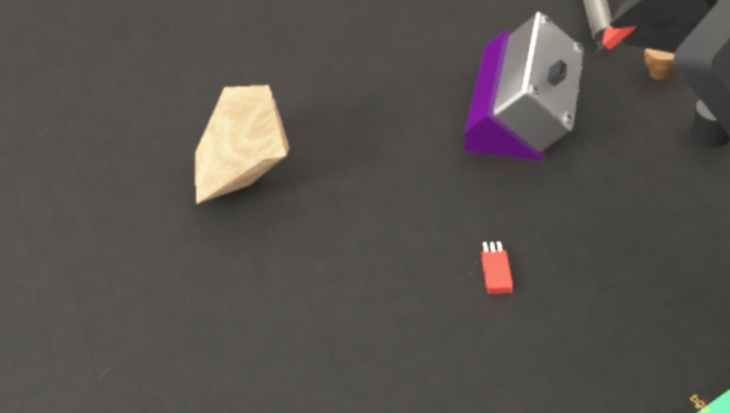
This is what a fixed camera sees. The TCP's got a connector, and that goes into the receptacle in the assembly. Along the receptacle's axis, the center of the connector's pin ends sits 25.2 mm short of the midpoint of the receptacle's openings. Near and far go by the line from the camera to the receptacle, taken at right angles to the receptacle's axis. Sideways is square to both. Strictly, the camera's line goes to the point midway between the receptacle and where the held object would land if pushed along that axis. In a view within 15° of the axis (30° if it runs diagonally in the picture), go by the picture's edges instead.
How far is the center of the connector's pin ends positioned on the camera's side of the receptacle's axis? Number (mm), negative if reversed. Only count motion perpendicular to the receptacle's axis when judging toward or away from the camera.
3.7
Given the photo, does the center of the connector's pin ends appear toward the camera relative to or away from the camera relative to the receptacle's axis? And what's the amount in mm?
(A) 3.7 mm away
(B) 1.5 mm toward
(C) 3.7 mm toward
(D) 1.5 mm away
C
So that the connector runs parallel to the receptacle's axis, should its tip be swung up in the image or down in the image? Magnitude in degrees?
Up, 2.7°
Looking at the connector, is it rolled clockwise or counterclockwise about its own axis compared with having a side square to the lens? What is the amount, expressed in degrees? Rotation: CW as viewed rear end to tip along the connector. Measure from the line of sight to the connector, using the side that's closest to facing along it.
Unclear from this view: probably between 7.0° counterclockwise and 54.0° counterclockwise. I'd look again from closer, or from another side.
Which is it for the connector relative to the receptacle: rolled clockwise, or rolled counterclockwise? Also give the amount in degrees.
Unclear from this view: somewhere between 30.0° clockwise and 16.0° counterclockwise. I'd look again from closer, or from another side.
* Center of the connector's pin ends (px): [597, 48]
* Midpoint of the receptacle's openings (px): [562, 68]
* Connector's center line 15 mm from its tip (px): [617, 31]
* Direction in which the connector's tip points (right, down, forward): [-0.56, 0.53, 0.64]
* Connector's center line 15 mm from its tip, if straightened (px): [618, 32]
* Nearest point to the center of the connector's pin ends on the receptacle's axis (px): [597, 43]
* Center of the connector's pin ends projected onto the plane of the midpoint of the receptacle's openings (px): [562, 74]
